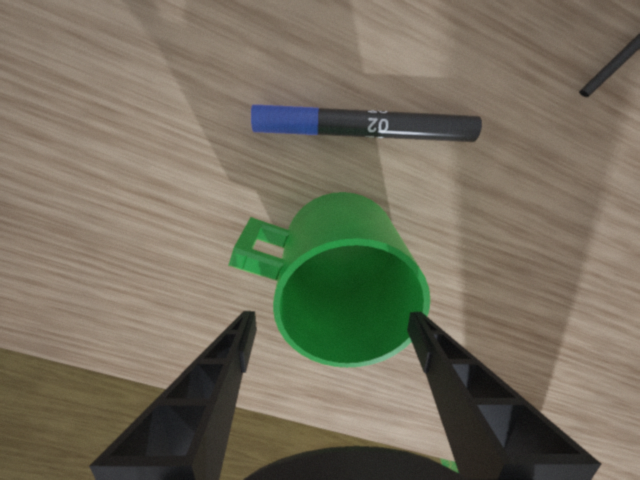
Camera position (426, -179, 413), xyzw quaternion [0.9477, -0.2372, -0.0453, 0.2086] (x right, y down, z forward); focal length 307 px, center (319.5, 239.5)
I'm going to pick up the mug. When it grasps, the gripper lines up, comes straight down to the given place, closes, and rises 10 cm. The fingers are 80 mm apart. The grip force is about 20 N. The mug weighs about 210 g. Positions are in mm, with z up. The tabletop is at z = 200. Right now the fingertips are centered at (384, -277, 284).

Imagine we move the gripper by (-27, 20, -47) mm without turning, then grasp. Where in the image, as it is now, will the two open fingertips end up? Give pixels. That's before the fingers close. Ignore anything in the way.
(217, 266) and (339, 267)

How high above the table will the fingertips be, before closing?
37 mm

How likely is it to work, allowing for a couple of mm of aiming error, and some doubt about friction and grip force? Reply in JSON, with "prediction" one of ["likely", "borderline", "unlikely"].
{"prediction": "likely"}

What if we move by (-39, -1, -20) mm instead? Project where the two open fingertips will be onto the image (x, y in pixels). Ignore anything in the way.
(208, 323) and (340, 324)

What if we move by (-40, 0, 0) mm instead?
(194, 348) and (340, 348)

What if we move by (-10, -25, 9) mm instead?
(262, 372) and (412, 372)
